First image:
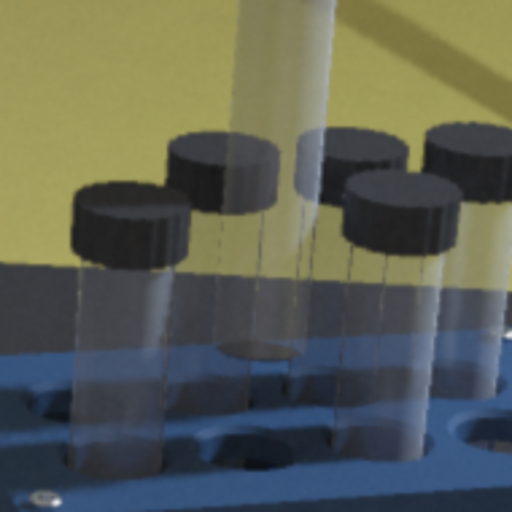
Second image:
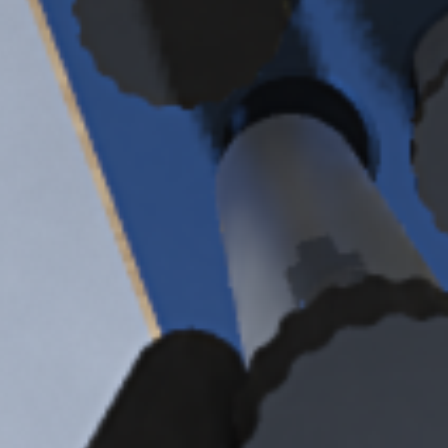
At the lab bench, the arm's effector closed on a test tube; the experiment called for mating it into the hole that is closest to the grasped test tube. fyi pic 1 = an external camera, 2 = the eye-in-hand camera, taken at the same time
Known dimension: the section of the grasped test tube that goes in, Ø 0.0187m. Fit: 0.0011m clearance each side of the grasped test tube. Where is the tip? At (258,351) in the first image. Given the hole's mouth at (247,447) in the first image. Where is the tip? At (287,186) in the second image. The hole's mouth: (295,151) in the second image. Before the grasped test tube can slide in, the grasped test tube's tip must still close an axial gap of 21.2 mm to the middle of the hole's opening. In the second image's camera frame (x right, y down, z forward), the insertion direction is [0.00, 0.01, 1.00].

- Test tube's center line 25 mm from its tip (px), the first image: (268,230)
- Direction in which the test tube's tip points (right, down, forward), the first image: [-0.06, 0.96, 0.29]
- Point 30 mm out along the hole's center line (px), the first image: (259,310)
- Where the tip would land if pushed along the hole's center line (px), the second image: (295,154)
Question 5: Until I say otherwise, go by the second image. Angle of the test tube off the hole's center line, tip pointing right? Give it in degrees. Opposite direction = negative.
-8
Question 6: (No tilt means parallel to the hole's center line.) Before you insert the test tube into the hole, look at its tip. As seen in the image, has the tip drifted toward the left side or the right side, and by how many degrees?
The left side, 8 degrees
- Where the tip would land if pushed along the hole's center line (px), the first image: (249,447)
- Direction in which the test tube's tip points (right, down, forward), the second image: [-0.13, 0.02, 0.99]
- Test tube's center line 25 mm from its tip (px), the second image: (306,232)
